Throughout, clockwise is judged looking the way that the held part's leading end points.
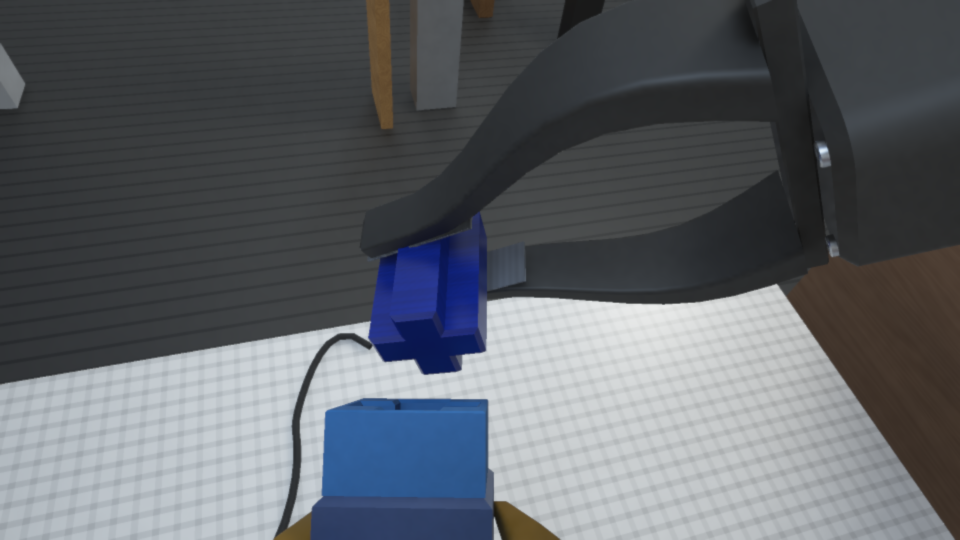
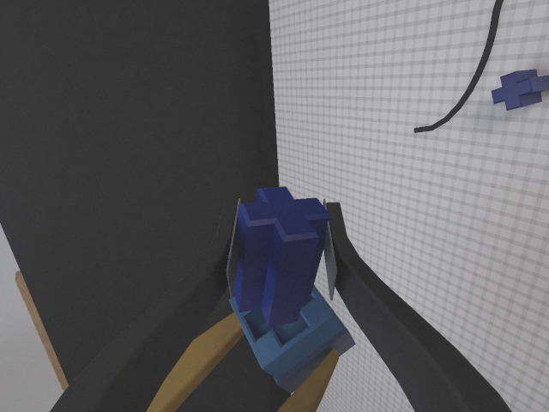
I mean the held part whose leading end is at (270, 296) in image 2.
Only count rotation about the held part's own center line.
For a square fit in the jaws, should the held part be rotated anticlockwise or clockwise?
clockwise
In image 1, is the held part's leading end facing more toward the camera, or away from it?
toward
